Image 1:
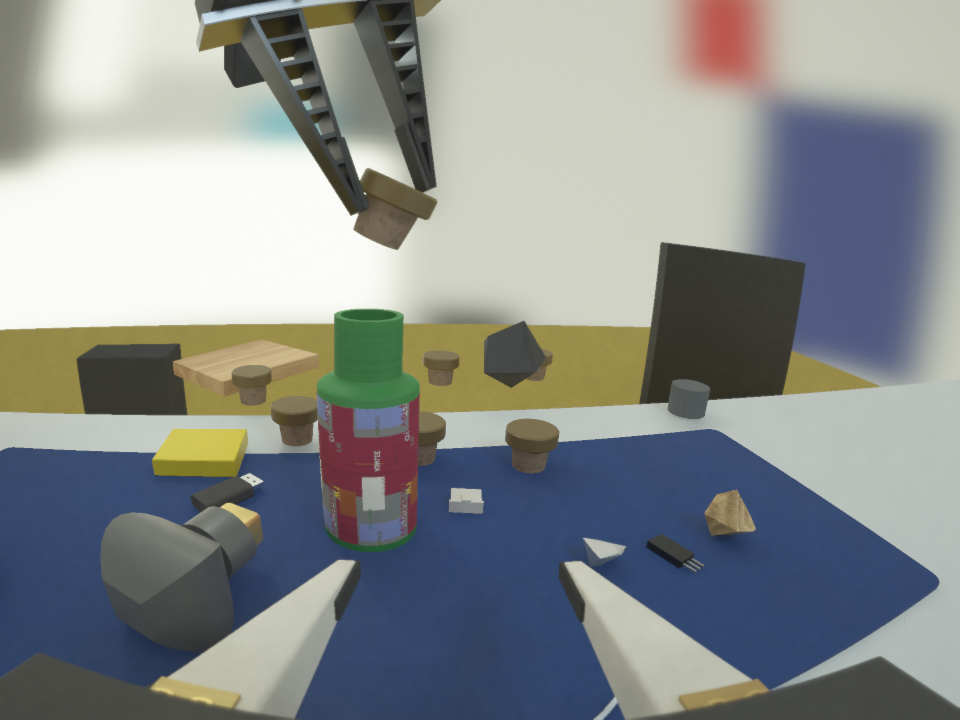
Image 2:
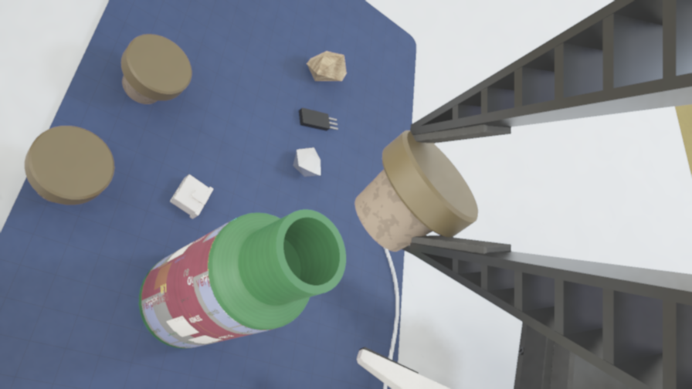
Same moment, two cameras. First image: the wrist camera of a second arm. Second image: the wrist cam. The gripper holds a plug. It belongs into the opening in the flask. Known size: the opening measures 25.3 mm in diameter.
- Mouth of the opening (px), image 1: (368, 314)
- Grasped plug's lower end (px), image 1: (375, 239)
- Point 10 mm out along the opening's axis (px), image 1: (369, 292)
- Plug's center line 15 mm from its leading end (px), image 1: (390, 207)
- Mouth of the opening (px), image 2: (312, 250)
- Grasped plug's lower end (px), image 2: (379, 222)
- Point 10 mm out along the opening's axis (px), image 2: (329, 244)
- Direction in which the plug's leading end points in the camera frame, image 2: [-0.70, 0.58, 0.42]
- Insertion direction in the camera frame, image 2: [-0.64, 0.31, 0.71]
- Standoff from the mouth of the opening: 33.6 mm
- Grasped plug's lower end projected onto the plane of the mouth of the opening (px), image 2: (316, 247)
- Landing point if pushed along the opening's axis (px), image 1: (373, 315)
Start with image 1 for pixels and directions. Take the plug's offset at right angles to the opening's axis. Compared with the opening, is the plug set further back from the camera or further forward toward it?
Further forward
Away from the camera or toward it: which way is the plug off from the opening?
toward
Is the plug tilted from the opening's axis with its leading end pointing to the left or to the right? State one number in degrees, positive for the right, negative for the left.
-22.8
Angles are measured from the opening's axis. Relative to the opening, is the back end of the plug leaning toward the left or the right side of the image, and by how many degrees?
Toward the right side, 22.8 degrees
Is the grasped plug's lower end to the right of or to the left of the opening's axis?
Right
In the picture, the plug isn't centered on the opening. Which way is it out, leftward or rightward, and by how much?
Rightward, 2.1 mm
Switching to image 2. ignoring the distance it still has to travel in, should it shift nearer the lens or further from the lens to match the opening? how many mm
nearer the lens, 2.4 mm
